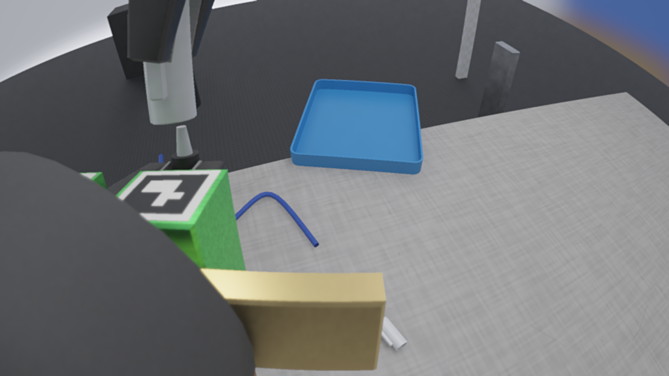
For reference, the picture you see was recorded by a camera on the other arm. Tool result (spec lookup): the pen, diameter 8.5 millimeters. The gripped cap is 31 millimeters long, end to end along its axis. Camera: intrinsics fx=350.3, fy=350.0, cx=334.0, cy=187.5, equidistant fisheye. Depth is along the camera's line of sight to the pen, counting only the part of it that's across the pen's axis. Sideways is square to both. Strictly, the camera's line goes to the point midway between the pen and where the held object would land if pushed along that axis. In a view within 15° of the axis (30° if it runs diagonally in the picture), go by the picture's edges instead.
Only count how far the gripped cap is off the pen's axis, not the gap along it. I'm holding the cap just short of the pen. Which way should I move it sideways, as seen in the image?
Right.

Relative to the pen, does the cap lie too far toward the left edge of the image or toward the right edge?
It lies too far toward the left edge.

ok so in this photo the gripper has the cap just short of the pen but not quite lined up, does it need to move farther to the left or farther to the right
farther to the right
